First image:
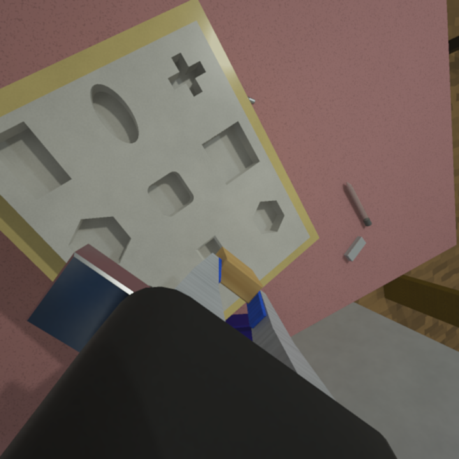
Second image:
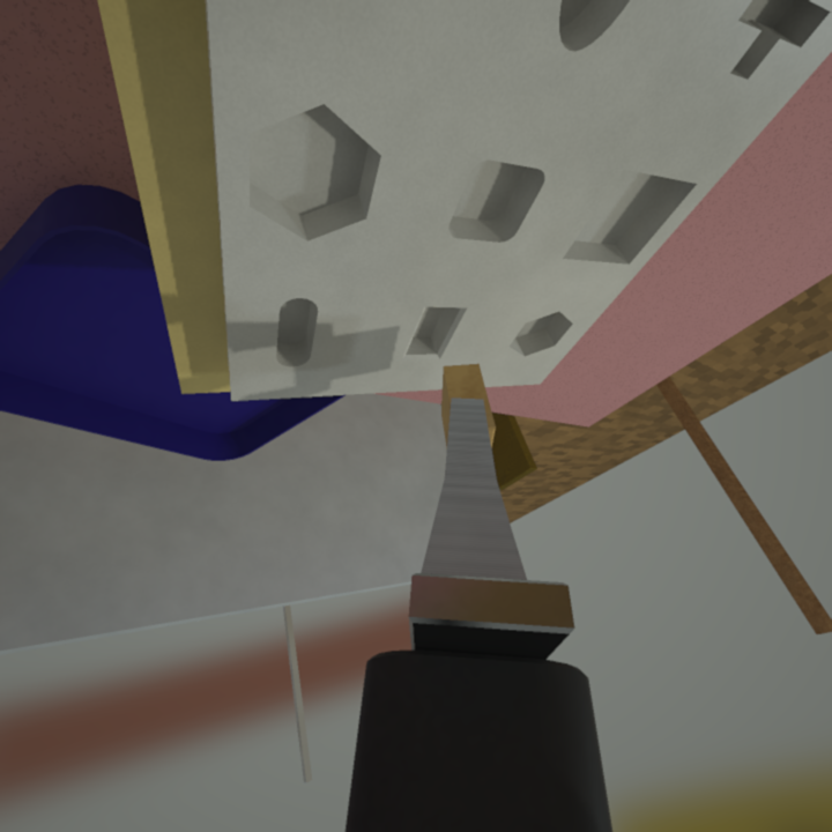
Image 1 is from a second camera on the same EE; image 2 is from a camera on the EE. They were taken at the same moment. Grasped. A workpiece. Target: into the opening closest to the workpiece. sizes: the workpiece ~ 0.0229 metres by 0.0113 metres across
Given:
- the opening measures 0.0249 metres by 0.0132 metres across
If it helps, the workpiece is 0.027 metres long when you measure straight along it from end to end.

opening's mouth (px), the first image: [216, 258]
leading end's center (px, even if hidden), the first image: [231, 265]
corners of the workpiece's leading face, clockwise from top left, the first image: [222, 247], [250, 269], [239, 282], [211, 260]
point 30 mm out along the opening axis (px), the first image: [233, 271]
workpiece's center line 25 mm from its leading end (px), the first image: [237, 280]
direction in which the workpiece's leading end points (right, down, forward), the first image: [-0.11, -0.15, 0.98]
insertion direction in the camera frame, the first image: [-0.37, -0.12, 0.92]
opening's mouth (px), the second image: [433, 335]
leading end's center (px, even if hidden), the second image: [458, 388]
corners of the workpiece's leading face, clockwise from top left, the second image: [444, 366], [476, 363], [471, 408], [442, 411]
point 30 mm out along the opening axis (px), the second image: [458, 404]
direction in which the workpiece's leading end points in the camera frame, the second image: [-0.09, -0.76, 0.64]
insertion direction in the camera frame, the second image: [-0.27, -0.84, 0.47]
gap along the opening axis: 24.3 mm
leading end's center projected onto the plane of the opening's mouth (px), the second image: [437, 333]
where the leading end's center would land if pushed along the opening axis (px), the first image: [217, 256]
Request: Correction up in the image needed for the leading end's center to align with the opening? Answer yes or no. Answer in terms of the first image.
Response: no
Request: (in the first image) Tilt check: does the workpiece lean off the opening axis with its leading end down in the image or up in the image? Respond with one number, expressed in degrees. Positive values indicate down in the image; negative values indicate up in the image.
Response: -1.0
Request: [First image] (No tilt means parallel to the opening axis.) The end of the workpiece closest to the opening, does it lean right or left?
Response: It leans right.
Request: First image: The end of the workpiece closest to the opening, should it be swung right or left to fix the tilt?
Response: It should be swung left.
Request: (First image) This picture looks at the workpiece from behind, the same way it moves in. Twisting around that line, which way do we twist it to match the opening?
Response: Clockwise.
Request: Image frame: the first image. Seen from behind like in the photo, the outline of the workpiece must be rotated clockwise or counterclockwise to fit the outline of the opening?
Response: clockwise
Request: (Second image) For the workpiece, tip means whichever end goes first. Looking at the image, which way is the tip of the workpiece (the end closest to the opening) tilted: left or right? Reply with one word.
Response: right
